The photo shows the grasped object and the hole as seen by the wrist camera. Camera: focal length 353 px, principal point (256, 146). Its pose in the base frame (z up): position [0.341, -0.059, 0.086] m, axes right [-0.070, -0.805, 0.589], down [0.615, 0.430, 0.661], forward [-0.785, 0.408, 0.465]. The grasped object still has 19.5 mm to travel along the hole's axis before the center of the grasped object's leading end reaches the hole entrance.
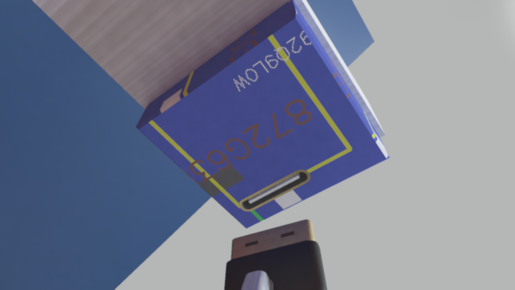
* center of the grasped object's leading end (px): (271, 232)
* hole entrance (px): (273, 191)
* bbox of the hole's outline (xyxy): [239, 170, 309, 210]
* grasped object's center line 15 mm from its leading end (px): (272, 269)
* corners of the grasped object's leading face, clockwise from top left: (230, 238), (309, 217), (312, 226), (235, 246)
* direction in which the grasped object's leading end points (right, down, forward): [0.00, -0.59, 0.81]
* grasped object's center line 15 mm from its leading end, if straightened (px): (272, 269)
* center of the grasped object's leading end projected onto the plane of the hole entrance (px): (269, 194)
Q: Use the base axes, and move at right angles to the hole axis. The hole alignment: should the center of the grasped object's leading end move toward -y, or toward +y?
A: -y
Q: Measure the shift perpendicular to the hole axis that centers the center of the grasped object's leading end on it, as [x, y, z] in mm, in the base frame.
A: [-0.2, -2.1, -0.4]
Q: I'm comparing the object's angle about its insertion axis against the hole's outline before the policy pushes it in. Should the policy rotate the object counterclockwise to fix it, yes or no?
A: Yes.
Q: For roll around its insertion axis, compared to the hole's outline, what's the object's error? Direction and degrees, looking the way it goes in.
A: Clockwise 14.2°
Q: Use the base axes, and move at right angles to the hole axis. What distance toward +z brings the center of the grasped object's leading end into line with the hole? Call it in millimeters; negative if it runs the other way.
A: 0
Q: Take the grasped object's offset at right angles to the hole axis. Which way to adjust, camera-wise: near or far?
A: Near.
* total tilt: 0.8 degrees
